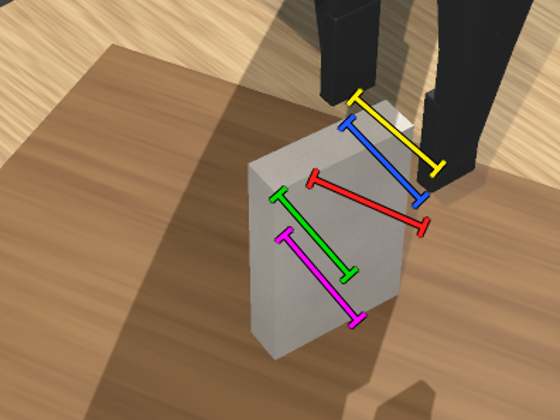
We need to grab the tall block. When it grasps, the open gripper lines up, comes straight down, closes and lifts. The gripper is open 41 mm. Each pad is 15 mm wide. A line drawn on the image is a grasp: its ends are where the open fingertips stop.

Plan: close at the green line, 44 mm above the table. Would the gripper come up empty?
No.
